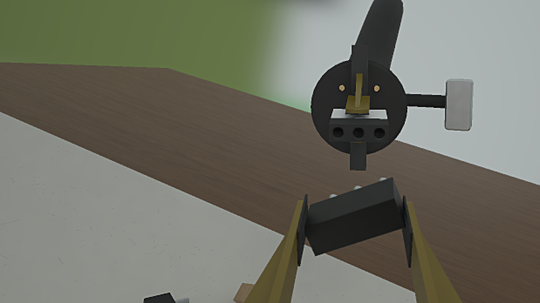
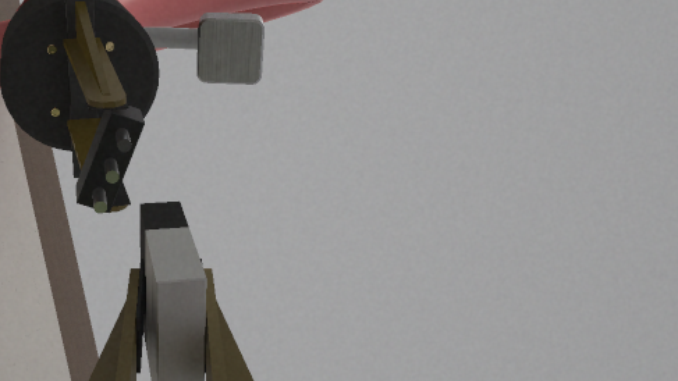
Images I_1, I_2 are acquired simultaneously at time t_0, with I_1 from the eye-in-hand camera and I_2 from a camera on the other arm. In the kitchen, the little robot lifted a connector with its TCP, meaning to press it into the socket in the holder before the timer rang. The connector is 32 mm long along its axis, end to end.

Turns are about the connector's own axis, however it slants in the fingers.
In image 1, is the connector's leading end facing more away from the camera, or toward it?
away

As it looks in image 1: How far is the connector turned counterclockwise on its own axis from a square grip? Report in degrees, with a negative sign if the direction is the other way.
21.9
